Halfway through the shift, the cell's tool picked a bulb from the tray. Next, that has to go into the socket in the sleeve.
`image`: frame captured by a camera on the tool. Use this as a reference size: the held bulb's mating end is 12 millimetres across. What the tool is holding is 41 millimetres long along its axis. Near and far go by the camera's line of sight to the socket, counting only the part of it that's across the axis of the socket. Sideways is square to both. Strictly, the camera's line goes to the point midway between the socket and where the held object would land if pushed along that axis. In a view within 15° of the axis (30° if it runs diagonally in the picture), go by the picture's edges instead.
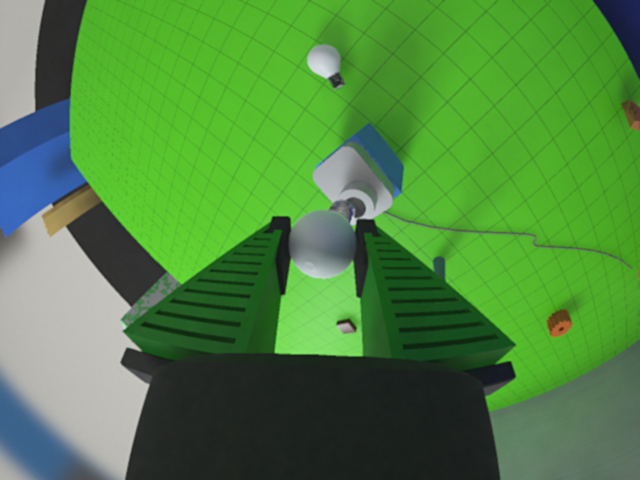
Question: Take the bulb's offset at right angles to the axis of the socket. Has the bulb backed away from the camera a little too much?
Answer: No

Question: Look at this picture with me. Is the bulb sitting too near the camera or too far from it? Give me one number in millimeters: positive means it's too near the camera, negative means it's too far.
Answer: +8 mm

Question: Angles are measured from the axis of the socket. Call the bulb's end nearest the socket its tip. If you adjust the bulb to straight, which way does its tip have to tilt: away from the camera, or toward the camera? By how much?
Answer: Away from the camera, 3 degrees

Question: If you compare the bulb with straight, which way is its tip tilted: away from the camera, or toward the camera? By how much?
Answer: Toward the camera, 3 degrees
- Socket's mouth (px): (354, 207)
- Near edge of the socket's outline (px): (359, 198)
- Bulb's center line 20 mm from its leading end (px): (329, 233)
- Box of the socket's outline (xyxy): [343, 197, 366, 218]
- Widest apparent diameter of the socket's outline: 23 px
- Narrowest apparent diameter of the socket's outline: 20 px
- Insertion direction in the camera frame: [0.33, -0.54, 0.78]
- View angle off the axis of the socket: 29°
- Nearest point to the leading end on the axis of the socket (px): (345, 226)
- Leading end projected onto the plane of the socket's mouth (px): (352, 193)
